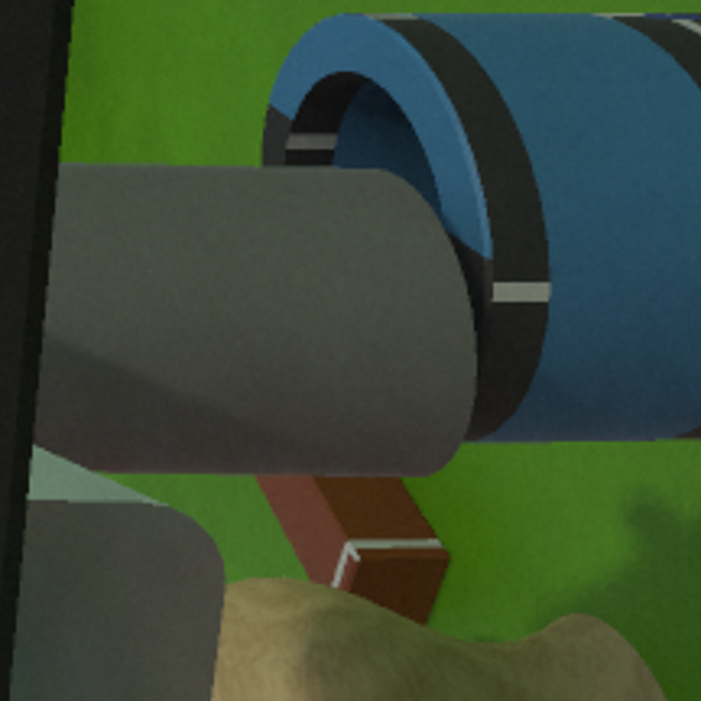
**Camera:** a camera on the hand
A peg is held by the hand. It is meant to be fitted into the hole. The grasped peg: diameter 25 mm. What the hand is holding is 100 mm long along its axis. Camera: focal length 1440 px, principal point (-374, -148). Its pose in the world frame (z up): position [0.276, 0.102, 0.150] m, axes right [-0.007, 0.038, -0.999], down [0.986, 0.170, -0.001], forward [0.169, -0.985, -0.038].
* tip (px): (387, 318)
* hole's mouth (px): (356, 221)
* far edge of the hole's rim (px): (286, 226)
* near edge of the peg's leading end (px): (473, 322)
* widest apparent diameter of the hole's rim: 311 px
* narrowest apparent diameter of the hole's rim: 156 px
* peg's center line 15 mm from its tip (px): (213, 315)
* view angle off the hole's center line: 62°
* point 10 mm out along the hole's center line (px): (248, 222)
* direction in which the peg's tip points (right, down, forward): [1.00, 0.02, 0.02]
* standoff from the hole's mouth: 1.9 mm
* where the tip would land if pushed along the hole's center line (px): (408, 318)
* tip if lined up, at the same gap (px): (336, 221)

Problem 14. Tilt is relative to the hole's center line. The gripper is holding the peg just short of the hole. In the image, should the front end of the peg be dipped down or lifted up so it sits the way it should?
up

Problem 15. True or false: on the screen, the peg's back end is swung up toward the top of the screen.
True

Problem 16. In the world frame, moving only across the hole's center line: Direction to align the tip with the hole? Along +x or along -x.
-x

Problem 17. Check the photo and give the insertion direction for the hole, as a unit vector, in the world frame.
[0.00, 0.00, -1.00]

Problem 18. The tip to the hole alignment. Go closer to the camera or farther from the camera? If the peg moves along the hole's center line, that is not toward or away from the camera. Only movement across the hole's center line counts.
farther

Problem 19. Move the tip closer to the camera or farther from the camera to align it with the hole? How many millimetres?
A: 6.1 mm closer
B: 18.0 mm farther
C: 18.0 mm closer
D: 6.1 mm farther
D

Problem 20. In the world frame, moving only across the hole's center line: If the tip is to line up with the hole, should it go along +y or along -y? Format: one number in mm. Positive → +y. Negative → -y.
-9.1

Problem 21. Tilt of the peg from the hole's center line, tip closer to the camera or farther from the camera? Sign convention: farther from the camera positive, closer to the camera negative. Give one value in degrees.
-1

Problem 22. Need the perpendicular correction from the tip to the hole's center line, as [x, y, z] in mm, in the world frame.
[-4.7, -9.1, 0.0]

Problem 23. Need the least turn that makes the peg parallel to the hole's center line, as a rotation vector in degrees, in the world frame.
[-1, 1, 0]
